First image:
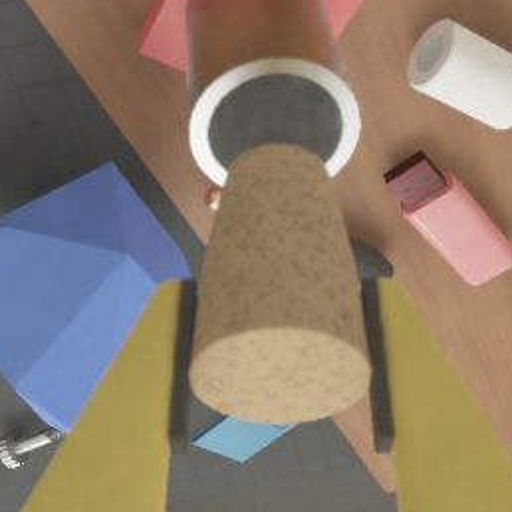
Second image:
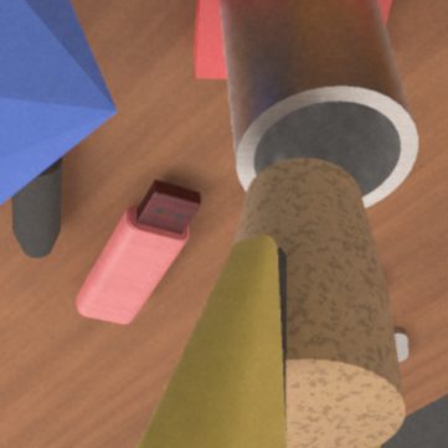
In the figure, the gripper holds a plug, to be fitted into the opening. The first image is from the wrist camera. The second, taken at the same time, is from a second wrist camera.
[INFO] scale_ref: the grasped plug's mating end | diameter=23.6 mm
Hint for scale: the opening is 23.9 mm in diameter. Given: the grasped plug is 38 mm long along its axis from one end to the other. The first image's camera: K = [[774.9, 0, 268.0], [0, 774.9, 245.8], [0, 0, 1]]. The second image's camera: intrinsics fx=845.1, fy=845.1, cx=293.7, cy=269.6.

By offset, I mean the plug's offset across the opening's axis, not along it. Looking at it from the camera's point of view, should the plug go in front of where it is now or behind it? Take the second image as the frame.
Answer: front

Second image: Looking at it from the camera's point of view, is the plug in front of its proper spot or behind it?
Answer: behind

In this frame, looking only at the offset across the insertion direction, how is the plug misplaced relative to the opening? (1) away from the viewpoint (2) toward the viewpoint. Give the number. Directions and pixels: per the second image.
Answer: 1

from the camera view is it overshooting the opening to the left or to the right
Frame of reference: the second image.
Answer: to the left

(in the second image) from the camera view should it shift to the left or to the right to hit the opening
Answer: to the right

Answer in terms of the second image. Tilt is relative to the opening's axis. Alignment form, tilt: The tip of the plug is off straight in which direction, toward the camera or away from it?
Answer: The tip is off straight by 4° away from the camera.

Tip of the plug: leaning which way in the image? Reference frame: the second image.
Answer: Right
